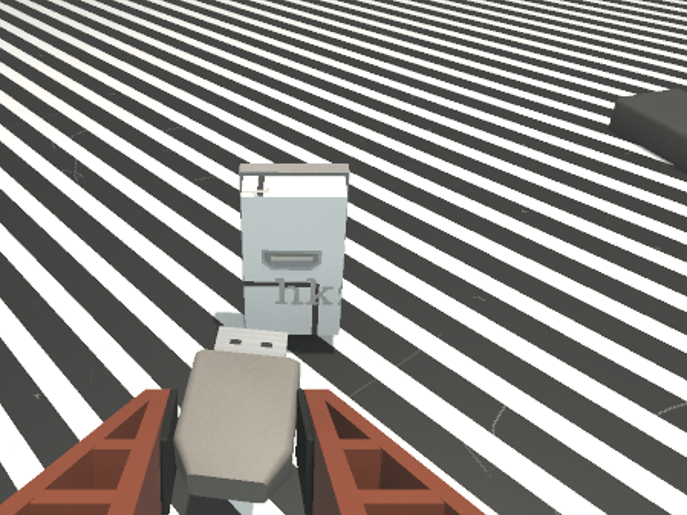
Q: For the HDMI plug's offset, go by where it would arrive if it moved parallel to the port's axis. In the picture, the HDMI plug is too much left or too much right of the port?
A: Too much left
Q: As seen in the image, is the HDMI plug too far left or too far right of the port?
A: Too far left
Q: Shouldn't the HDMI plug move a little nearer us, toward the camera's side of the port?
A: No
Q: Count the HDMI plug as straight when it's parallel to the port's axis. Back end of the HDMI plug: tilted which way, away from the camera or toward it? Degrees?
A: Away from the camera, 3°
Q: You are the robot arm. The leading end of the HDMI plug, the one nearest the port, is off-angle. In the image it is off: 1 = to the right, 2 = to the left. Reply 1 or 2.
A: 1
